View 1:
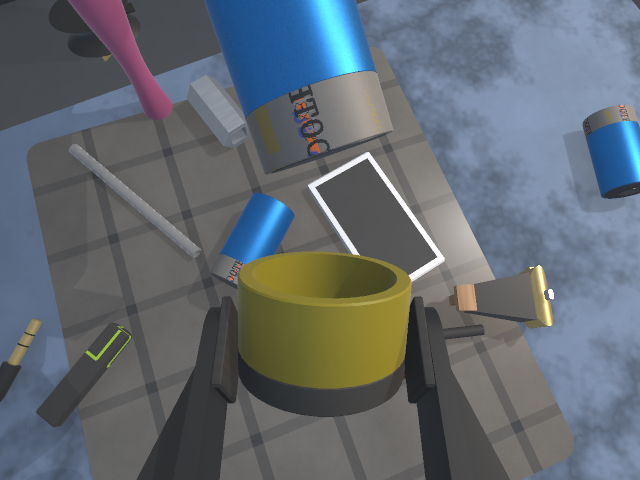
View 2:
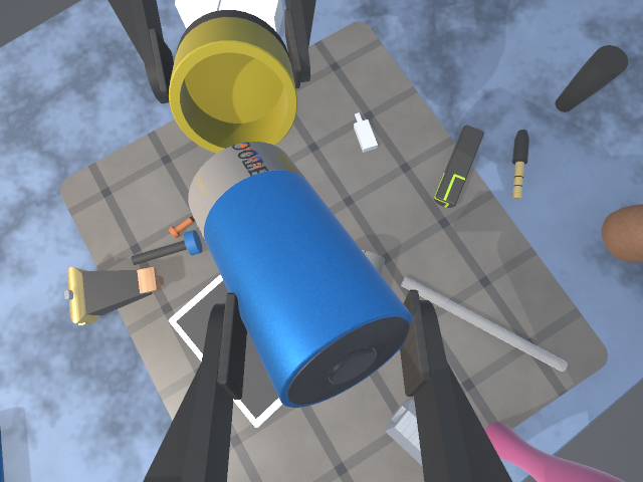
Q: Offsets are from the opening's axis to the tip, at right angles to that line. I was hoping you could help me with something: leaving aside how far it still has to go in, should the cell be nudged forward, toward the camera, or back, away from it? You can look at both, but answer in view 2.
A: forward
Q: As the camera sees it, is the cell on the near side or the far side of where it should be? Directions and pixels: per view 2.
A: the far side
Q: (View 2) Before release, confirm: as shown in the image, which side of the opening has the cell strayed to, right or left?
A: Right
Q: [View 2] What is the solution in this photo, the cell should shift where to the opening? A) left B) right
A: A
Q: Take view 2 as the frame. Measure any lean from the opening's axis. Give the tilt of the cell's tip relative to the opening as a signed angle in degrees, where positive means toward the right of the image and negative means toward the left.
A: -21°
